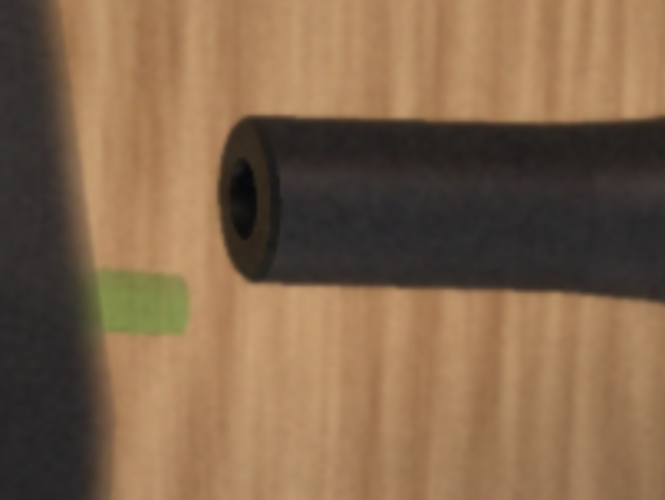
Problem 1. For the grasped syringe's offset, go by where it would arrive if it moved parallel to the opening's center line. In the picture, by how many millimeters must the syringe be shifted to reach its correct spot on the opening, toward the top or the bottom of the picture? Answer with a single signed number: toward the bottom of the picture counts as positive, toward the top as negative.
-5.9 mm
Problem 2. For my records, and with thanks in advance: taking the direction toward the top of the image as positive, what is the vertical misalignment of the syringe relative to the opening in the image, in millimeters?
-5.9 mm
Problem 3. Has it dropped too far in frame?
Yes
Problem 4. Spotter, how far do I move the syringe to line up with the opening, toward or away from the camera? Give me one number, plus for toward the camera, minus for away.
+2.9 mm
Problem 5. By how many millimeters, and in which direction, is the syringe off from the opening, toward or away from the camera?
2.9 mm away from the camera
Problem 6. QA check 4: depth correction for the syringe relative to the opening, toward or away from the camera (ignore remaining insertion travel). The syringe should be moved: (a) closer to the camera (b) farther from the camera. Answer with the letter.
a
